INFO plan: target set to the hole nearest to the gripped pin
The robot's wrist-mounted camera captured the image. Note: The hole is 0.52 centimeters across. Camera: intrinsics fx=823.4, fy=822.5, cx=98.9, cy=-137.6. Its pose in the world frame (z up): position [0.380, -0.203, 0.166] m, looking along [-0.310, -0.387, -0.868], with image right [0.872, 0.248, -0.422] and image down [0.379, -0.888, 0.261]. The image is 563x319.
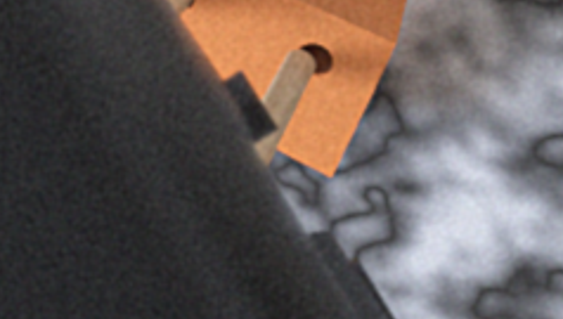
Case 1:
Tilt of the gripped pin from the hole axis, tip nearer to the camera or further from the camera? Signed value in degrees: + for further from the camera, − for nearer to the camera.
-2
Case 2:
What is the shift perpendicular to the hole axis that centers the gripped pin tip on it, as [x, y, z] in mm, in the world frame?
[1.8, 1.1, 0.0]
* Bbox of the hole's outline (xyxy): [298, 44, 332, 74]
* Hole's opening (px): (315, 59)
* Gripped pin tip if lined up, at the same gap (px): (313, 63)
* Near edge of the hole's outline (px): (320, 46)
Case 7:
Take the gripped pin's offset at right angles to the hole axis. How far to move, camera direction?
1 mm toward the camera.
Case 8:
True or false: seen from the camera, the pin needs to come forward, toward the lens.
True
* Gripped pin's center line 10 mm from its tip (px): (282, 96)
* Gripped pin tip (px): (300, 63)
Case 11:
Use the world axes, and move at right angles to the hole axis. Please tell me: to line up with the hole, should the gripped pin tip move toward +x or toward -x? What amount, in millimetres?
+x, 2 mm
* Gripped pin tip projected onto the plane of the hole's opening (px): (301, 59)
